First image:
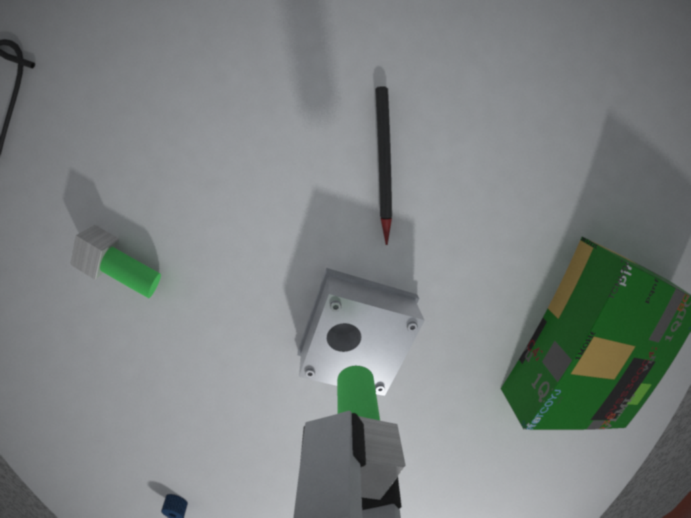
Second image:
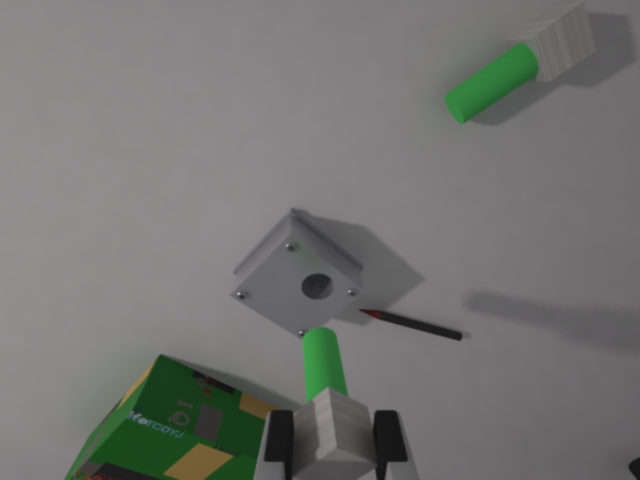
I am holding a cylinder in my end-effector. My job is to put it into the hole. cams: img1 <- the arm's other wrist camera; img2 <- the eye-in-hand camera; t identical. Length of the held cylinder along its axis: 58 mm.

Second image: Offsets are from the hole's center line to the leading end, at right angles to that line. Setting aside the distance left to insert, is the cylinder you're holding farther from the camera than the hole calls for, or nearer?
Farther
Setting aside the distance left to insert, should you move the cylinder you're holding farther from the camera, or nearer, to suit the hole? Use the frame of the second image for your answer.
Nearer
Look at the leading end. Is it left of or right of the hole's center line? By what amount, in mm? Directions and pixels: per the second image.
0 mm
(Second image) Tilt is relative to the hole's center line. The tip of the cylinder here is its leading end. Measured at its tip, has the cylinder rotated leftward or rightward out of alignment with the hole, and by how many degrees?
Leftward, 4°
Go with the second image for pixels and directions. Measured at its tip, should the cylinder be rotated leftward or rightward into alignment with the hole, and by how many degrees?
Rightward, 4°
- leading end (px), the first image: (355, 380)
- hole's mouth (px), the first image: (344, 337)
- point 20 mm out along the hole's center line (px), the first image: (345, 360)
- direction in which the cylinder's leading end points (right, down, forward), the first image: [-0.01, -0.33, 0.94]
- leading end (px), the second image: (319, 339)
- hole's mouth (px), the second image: (317, 286)
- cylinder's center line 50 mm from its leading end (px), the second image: (333, 446)
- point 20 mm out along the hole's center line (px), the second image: (319, 310)
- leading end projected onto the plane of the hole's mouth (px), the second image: (317, 292)
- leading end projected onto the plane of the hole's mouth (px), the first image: (350, 335)
